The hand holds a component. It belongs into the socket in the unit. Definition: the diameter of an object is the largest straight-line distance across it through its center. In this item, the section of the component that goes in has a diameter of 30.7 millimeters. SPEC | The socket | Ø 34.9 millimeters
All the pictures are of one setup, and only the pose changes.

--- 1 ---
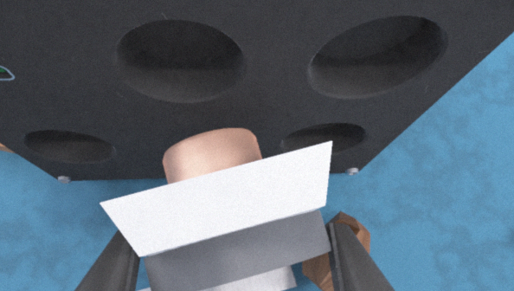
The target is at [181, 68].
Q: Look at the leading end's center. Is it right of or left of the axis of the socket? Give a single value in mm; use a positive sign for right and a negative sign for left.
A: 8
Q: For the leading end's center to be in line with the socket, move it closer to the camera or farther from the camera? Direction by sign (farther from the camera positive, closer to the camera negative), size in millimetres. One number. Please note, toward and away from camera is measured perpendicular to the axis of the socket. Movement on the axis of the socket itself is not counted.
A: -19
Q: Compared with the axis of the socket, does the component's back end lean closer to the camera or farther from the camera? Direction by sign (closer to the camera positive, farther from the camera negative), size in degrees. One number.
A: -5
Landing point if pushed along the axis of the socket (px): [207, 105]
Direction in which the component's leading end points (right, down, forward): [-0.27, -0.96, 0.13]

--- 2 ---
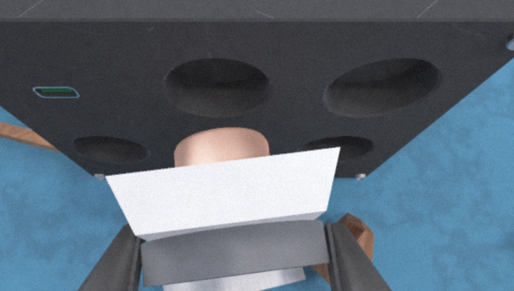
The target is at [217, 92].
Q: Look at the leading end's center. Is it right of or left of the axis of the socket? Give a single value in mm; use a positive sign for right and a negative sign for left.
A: 1
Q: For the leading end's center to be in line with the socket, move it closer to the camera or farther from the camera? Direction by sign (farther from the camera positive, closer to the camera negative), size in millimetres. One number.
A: -3
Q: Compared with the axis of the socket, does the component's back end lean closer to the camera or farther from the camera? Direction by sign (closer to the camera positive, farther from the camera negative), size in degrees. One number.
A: 0
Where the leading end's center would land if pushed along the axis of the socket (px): [221, 97]
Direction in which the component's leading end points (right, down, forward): [-0.13, -0.97, 0.22]

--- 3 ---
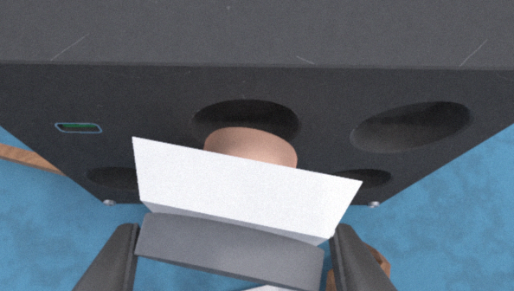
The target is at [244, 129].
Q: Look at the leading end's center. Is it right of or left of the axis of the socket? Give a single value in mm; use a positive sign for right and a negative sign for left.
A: 2
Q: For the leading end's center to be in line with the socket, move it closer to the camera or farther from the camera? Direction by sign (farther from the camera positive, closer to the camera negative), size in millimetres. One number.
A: -4
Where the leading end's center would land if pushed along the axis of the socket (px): [251, 134]
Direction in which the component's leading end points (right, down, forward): [0.20, -0.95, 0.25]

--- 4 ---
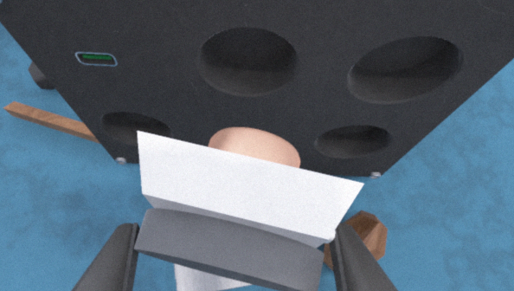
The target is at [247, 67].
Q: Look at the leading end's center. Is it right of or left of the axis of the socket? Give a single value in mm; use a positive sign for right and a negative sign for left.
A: 4
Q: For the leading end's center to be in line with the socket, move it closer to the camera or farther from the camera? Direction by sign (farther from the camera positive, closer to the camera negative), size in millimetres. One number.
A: -3
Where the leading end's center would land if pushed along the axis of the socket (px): [259, 72]
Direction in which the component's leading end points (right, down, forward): [0.25, -0.93, 0.28]

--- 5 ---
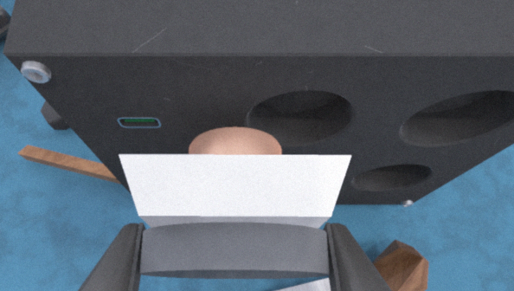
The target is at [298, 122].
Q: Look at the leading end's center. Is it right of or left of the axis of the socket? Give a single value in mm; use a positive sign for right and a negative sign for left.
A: -22
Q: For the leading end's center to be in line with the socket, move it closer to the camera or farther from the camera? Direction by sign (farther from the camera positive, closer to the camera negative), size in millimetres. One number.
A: 0
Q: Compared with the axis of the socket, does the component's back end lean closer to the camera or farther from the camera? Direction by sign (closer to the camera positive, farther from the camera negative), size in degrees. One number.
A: 0
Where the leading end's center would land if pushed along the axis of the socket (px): [235, 126]
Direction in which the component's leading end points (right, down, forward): [0.00, -0.96, 0.29]

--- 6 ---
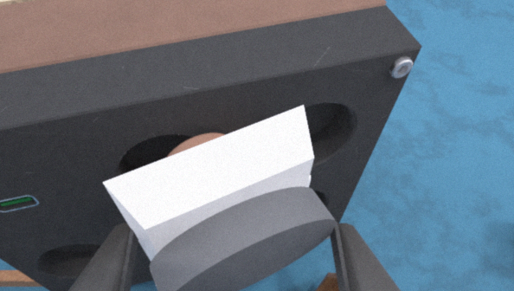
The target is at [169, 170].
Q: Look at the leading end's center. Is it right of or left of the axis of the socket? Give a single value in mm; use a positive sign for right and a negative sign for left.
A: 11
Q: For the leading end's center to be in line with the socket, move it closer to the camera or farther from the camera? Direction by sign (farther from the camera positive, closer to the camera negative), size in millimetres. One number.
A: 4
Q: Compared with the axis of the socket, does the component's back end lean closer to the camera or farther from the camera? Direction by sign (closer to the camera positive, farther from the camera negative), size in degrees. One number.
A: 0
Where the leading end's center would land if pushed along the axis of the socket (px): [198, 158]
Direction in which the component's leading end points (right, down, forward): [-0.44, -0.75, 0.49]
